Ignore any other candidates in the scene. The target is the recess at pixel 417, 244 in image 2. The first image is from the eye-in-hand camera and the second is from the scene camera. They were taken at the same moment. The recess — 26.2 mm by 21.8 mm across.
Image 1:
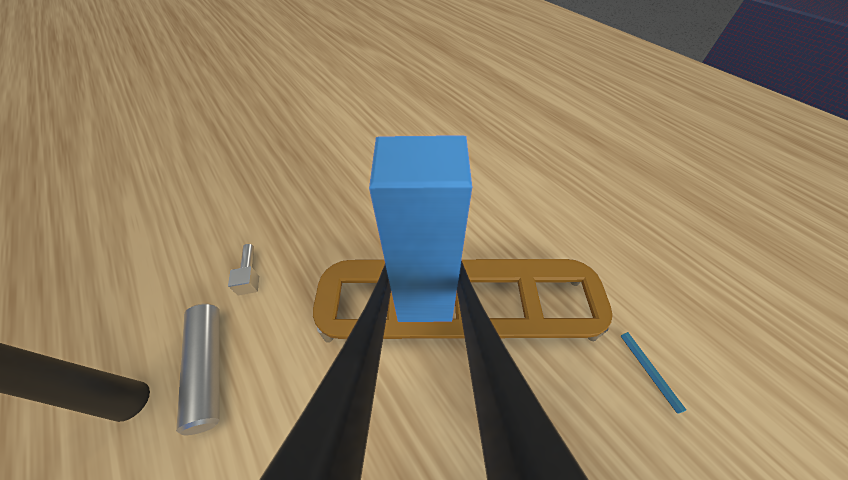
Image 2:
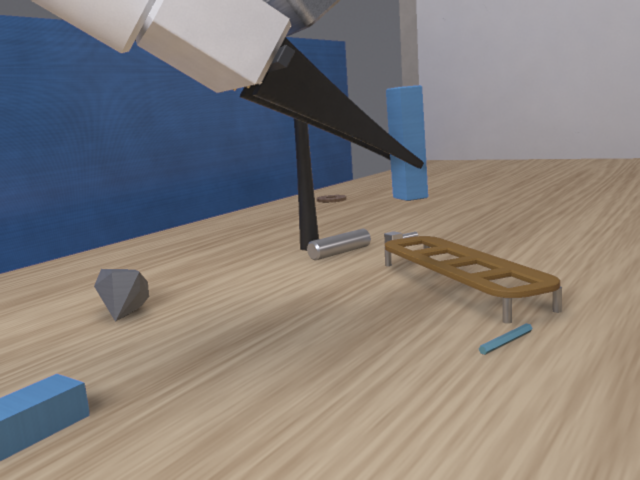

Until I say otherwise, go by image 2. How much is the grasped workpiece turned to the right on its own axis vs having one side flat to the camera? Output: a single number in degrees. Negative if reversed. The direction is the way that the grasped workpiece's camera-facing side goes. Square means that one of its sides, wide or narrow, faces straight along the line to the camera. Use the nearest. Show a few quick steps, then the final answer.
Across its leading end, its midline runs from (401, 199) to (419, 196)
Square to the camera, that would run from (399, 199) to (421, 197)
So it's rolled about 28° to the right
So: 28

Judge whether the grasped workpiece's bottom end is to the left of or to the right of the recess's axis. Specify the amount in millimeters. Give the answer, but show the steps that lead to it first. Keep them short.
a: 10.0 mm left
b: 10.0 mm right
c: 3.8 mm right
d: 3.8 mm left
Leading end at (410, 198), recess at (417, 244)
Gap along the axis ≈ 40.1 mm
Pushed straight in, it lands at (412, 257)
Its miss has a component of 5.6 px to the left
Scale that way ≈ 1.46 px/mm
Offset = 5.6 / 1.46 = 3.8 mm
So: d

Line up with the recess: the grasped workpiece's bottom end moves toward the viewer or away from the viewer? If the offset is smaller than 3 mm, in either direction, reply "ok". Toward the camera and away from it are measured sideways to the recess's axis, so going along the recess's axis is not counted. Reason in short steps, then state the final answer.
Image 2: leading end at (410, 198), recess at (417, 244)
Image 1: leading end at (424, 303), recess at (362, 298)
Let g be the gap along the axis, d the offset away from image 2's camera, and s the offset to the right in image 2
s ≈ -3.8 mm
In image 2 it looks 30.2 mm out along the axis: 0.97 g + 0.23 d = 30.2
In image 1 it looks 21.2 mm across the axis (right is positive): -0.63 d + 0.78 s = 21.2
Solving: g = 40.2 mm, d = -38.4 mm
So: away
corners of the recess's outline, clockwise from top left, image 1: (340, 279), (389, 279), (386, 317), (334, 318)
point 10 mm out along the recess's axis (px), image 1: (359, 289)
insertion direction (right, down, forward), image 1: [0.00, 0.59, 0.81]
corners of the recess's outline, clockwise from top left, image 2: (395, 243), (421, 239), (440, 245), (413, 250)
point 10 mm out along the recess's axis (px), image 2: (417, 230)
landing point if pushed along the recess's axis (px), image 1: (424, 339)
